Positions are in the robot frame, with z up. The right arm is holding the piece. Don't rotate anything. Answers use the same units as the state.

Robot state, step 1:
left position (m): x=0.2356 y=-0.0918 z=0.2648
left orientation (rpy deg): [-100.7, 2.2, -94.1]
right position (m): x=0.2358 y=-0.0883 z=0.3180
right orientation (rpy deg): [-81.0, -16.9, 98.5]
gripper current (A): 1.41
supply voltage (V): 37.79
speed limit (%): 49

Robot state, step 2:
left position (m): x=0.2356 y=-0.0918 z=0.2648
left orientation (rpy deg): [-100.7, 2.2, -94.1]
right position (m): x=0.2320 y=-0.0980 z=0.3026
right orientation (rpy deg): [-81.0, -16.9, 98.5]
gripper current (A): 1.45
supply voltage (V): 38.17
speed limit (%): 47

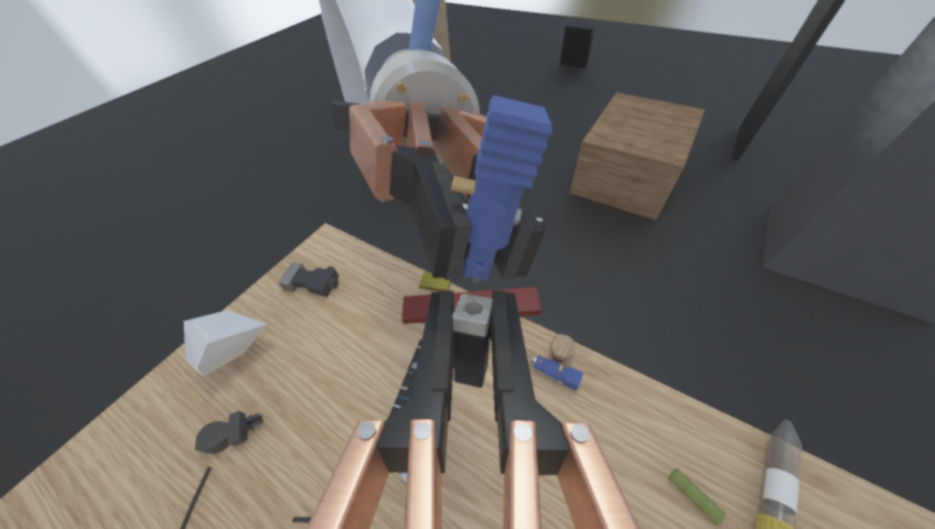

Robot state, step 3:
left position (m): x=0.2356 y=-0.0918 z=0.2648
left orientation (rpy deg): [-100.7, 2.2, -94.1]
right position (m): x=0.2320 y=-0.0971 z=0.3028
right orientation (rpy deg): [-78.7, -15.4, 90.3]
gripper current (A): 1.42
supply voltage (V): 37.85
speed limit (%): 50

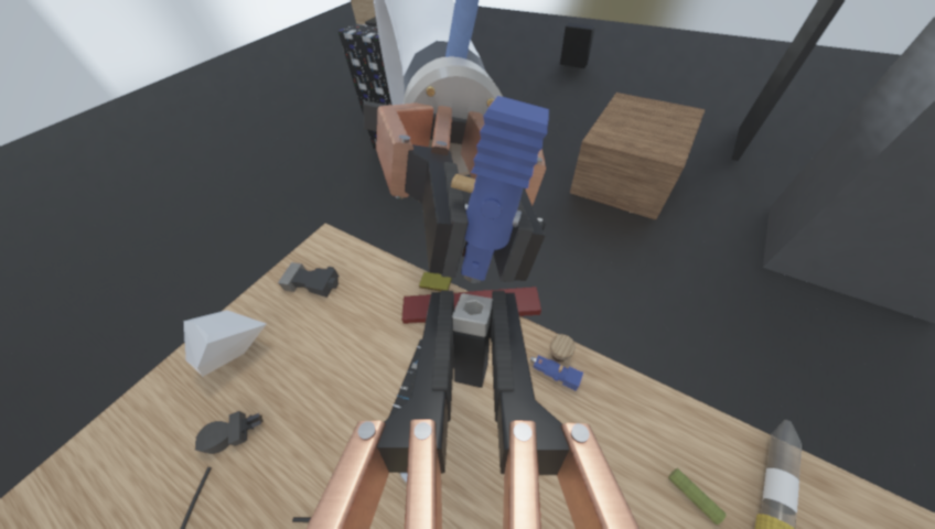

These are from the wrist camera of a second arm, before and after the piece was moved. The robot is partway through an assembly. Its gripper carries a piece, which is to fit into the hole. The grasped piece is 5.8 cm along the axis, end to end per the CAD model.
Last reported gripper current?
1.42 A

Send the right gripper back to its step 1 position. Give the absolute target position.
x=0.2358 y=-0.0883 z=0.3180

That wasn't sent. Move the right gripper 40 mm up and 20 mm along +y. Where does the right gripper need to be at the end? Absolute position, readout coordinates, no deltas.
x=0.2320 y=-0.0771 z=0.3428
